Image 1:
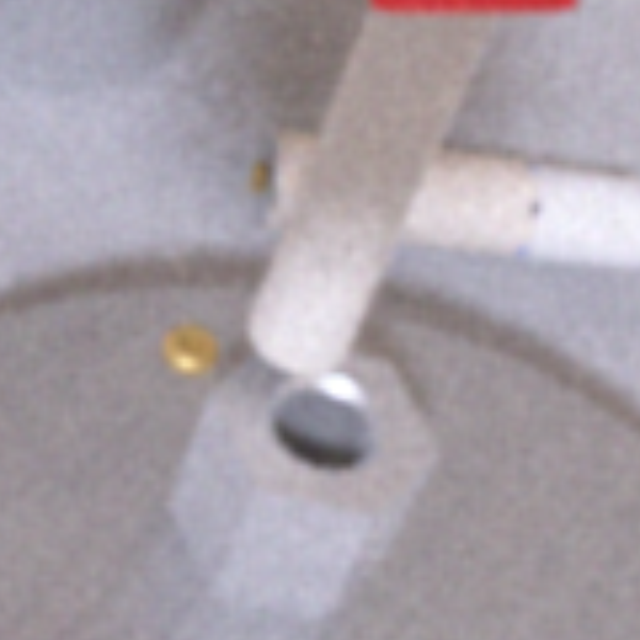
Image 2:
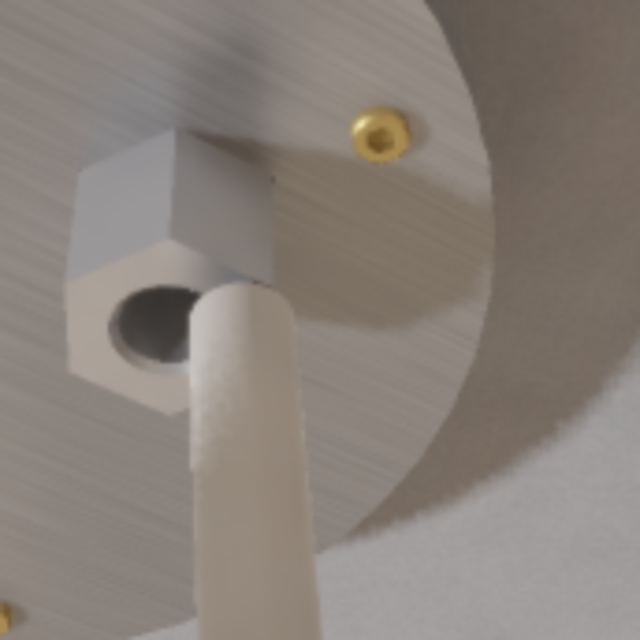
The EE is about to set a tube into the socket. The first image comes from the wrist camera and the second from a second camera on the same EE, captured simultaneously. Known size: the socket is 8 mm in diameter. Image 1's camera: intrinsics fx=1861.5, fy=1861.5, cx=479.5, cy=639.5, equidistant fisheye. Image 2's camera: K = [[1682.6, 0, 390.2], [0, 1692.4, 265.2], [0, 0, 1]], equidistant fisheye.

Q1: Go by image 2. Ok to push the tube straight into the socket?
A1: Not yet. Swing the tube's rear end 2° to the left, pivoting on its tip. Shift the tube 5 mm to the left and 3 mm further from the camera. Then push it straight in.
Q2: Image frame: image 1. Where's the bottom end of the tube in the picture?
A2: (298, 336)
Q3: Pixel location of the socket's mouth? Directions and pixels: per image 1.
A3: (325, 422)
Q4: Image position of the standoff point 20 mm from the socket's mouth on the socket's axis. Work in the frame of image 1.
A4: (411, 239)
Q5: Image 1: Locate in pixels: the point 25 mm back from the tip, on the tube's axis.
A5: (403, 82)
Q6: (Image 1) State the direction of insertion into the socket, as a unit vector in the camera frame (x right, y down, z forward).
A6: [-0.35, 0.53, 0.77]
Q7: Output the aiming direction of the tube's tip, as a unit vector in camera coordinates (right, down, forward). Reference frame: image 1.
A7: [-0.34, 0.56, 0.75]
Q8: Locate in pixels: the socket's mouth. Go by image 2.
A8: (169, 331)
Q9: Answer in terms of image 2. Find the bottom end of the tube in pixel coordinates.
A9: (241, 322)
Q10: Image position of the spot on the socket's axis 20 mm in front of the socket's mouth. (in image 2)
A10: (159, 531)
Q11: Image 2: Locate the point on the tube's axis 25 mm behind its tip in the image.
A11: (257, 588)
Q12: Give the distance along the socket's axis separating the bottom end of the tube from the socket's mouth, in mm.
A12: 3 mm
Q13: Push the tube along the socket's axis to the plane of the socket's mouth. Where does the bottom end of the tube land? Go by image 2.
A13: (242, 299)
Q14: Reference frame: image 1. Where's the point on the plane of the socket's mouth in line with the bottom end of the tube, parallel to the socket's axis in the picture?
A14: (288, 358)
